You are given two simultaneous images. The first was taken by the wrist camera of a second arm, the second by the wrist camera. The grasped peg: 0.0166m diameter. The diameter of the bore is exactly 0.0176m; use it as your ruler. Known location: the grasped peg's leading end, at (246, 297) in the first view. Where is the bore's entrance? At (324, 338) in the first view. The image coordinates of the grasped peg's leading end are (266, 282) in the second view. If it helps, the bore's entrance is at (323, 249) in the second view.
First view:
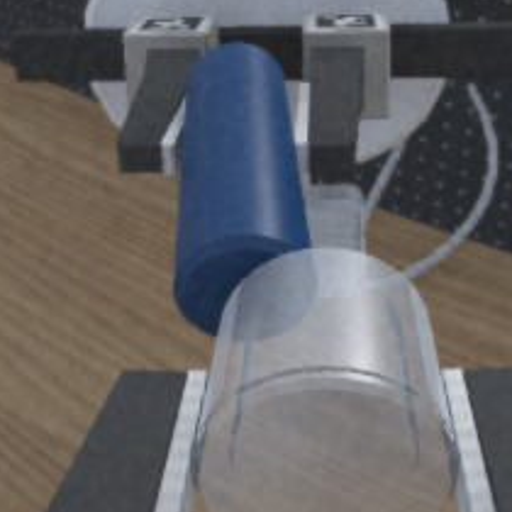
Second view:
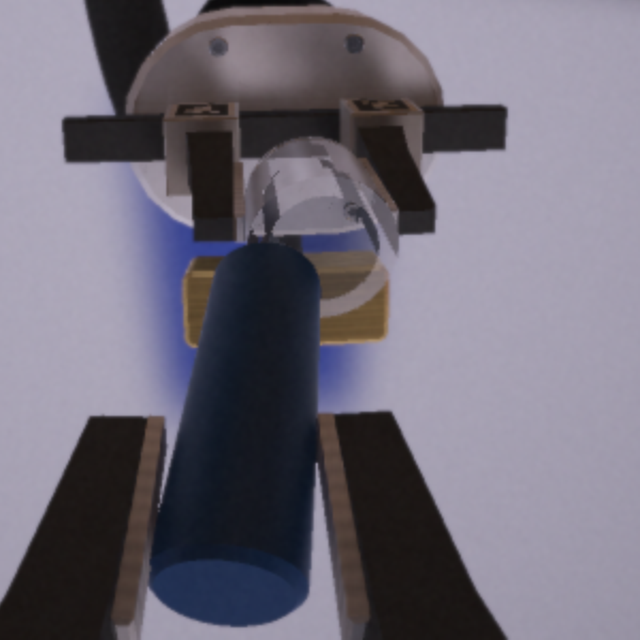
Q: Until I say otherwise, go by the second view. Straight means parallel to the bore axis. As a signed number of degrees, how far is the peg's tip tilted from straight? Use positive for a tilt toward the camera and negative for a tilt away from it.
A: +9°
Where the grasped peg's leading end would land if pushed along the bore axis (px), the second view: (266, 278)
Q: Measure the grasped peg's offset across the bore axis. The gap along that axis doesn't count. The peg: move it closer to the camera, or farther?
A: Closer
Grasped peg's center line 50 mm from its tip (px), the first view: (236, 96)
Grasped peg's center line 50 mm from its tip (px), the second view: (229, 561)
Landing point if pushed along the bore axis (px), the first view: (244, 305)
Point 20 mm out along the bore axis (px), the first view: (324, 256)
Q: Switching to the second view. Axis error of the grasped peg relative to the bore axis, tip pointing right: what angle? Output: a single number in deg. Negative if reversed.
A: 8
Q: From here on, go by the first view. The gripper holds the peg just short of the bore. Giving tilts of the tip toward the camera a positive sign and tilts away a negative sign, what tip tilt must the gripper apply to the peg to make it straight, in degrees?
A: +10°
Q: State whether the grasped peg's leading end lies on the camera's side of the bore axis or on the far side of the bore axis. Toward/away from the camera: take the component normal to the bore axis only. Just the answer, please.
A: Camera's side
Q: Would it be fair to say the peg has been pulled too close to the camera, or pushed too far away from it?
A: pulled
